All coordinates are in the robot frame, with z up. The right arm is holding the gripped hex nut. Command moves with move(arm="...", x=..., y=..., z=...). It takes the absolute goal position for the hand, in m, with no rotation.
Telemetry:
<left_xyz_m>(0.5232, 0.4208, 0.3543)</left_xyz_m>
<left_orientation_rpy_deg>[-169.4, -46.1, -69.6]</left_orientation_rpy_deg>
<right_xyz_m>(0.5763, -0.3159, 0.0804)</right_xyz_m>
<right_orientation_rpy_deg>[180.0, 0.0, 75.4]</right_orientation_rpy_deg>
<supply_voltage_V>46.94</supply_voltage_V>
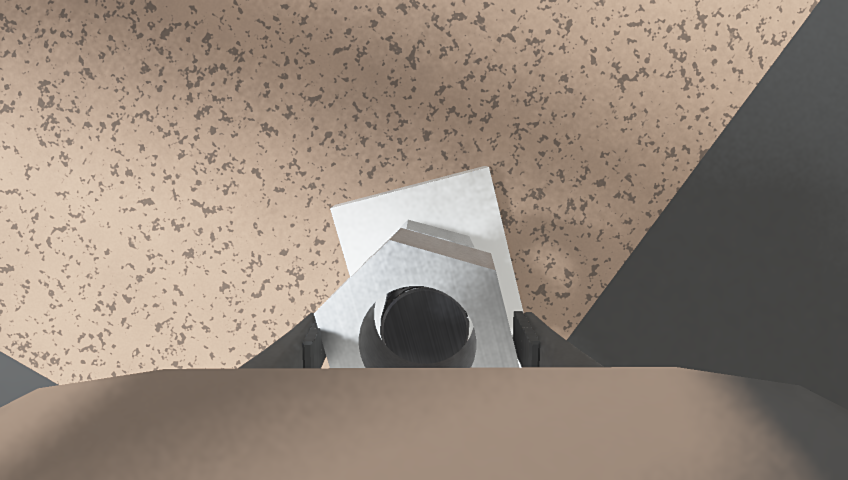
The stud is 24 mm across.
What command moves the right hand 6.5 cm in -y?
move(arm="right", x=0.5763, y=-0.3809, z=0.0804)
